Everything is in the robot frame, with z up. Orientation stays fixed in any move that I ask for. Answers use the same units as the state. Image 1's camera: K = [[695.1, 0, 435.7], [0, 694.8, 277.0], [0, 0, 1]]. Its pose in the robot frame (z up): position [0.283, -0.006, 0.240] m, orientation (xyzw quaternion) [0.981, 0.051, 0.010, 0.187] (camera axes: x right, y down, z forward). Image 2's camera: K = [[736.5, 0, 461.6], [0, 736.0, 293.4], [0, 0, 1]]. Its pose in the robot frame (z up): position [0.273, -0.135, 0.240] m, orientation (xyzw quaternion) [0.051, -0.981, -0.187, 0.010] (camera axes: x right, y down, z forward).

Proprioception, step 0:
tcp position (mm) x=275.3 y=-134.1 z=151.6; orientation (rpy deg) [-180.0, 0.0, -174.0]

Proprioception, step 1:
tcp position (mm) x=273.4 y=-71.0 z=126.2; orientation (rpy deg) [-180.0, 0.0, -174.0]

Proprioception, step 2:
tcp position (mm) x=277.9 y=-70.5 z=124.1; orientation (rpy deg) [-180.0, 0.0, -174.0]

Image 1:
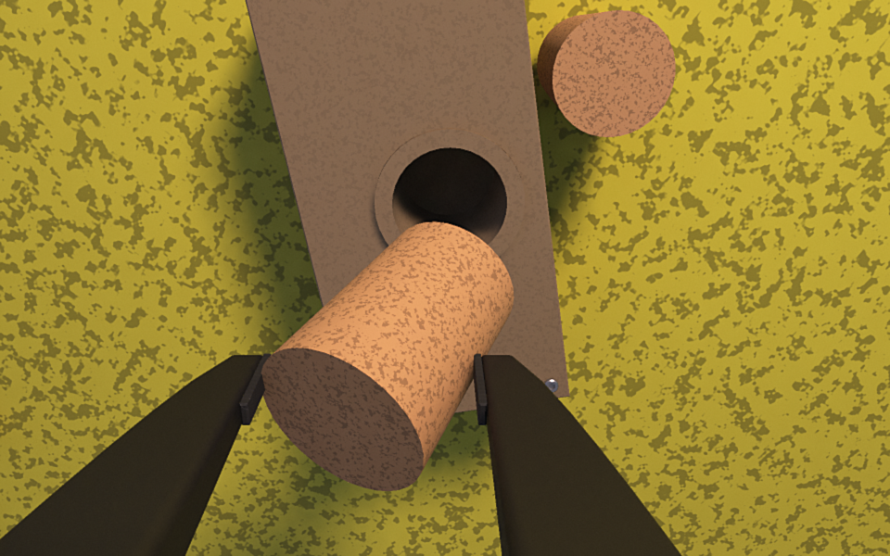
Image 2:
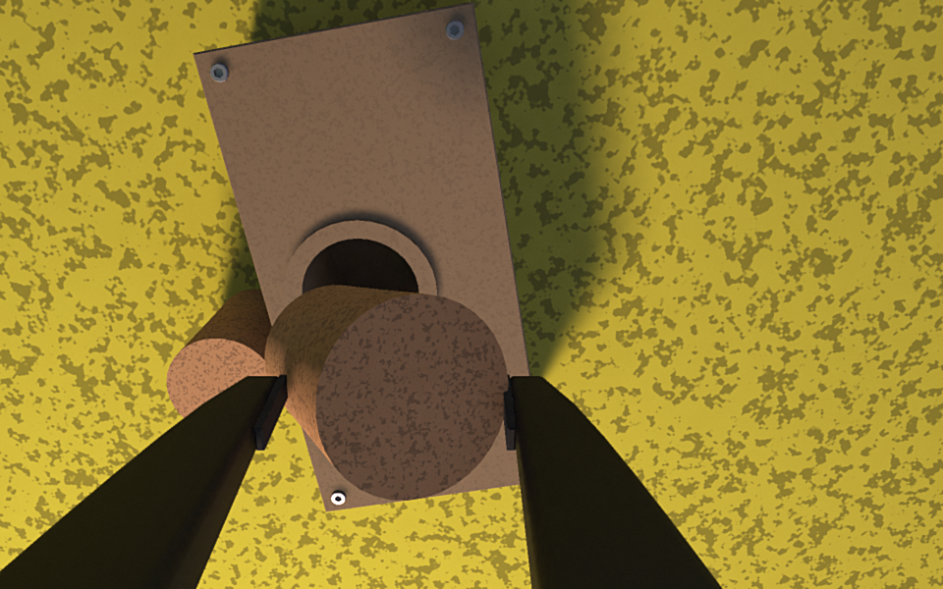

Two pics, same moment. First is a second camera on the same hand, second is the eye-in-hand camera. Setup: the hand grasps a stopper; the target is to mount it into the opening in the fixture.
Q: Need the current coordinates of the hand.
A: x=277.9 y=-70.5 z=124.1

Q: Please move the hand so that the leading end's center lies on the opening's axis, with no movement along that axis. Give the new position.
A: x=278.1 y=-66.1 z=124.1

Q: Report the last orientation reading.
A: [-180.0, 0.0, -174.0]
